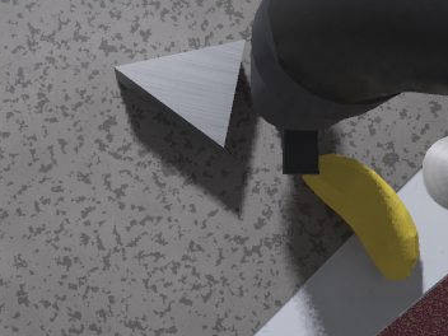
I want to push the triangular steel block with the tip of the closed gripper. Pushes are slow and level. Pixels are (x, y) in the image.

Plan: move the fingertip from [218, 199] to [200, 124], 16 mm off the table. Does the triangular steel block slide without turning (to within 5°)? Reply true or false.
false
